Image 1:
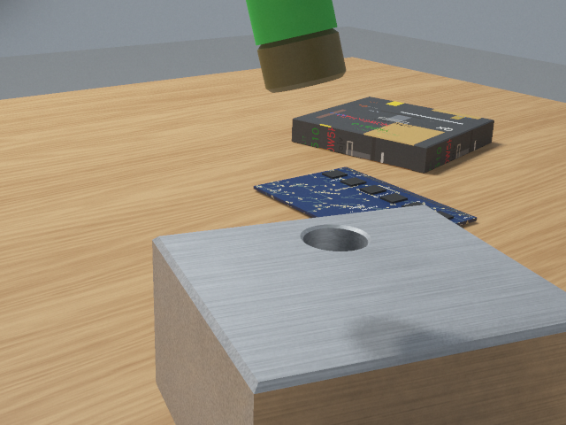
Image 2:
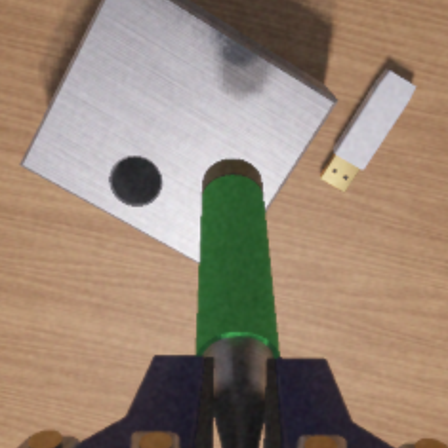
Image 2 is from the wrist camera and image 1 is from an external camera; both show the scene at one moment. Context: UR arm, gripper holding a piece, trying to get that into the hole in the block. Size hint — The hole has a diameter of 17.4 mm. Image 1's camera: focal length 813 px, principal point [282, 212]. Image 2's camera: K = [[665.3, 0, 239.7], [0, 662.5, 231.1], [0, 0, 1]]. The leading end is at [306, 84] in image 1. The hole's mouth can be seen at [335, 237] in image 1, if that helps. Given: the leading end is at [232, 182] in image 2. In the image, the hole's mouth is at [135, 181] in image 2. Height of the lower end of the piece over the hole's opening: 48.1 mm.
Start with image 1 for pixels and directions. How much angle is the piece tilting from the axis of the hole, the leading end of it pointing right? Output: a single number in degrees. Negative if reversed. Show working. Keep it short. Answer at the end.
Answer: Leading end at [306, 84]
10 mm back along its center line: [296, 35]
If it were straight, that would be at [309, 34]
The difference has a component of 12.8 px left
At about 4.98 px/mm, that's 12.8 / 4.98 = 2.6 mm
Its tail end leans asin(2.6 / 10) = 15° that way, so its leading end points right
Answer: 15
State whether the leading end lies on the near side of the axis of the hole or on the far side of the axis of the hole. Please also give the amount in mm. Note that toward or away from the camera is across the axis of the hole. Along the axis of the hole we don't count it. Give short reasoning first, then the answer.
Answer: Image 1: leading end at [306, 84], hole at [335, 237]
Image 2: leading end at [232, 182], hole at [135, 181]
Let g be the gap along the axis, d the offset away from image 1's camera, and s the offset to the right in image 1
s ≈ -8.4 mm
In image 1 it looks 30.8 mm out along the axis: 0.93 g + 0.38 d + 0.01 s = 30.8
In image 2 it looks -13.5 mm out along the axis: 0.31 g + 0.87 d - 0.39 s = -13.5
Solving: g = 48.1 mm, d = -36.4 mm
Answer: near side, 36.4 mm
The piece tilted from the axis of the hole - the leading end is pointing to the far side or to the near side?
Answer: near side
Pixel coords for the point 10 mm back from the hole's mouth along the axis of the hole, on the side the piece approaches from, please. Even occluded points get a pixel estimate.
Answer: [337, 202]
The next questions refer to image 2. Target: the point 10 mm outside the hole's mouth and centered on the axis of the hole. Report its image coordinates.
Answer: [131, 189]
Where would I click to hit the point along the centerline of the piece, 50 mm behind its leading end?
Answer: [236, 303]
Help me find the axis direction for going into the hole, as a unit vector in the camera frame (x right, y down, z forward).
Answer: [0.01, -0.33, 0.94]
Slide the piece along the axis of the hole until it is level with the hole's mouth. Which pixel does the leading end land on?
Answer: [235, 145]
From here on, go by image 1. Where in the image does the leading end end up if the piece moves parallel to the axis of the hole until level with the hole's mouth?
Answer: [297, 296]
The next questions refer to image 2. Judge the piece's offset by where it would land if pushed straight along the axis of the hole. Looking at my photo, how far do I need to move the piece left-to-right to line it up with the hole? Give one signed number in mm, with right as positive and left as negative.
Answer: -35.1 mm
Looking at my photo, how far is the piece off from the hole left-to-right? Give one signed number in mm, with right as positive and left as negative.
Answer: +35.1 mm
